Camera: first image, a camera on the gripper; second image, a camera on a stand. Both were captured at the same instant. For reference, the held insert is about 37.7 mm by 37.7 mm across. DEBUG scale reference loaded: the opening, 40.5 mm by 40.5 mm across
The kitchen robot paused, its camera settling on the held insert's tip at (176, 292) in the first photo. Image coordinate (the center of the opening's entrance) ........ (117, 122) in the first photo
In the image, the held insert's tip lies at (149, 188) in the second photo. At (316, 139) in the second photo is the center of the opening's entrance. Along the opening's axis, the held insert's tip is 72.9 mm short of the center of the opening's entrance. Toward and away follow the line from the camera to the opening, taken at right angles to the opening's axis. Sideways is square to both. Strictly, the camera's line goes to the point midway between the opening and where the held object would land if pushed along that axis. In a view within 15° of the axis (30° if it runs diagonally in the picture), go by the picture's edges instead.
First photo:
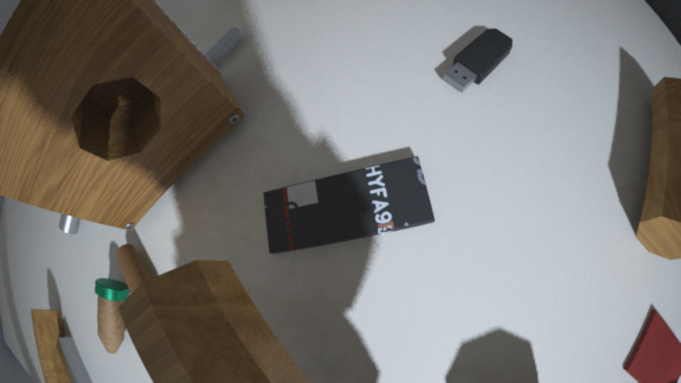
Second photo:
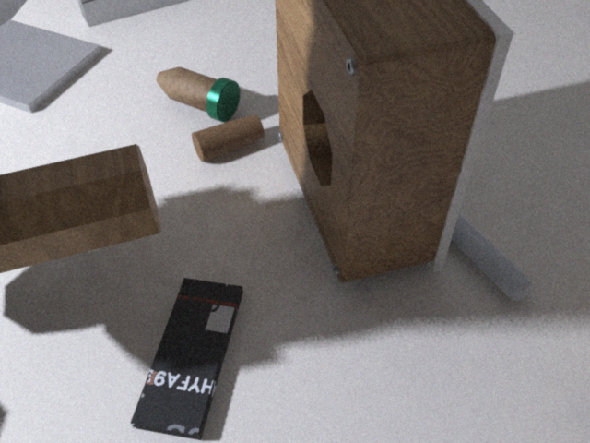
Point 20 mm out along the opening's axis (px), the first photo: (120, 154)
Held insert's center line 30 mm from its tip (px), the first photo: (226, 378)
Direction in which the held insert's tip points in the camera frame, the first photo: [-0.59, -0.75, 0.30]
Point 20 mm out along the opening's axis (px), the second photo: (271, 148)
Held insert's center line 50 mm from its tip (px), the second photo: (28, 217)
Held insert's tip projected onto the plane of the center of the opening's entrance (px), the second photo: (313, 155)
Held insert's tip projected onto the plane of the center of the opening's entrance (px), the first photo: (132, 139)
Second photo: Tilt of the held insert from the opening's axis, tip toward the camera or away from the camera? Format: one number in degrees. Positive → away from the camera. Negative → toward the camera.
-1
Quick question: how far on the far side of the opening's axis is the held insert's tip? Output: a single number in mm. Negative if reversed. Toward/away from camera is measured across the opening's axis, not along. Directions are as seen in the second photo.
11
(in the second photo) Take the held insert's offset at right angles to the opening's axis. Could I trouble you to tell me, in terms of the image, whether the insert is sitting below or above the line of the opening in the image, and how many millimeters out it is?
Below, 6 mm
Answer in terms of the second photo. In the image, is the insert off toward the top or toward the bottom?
Bottom
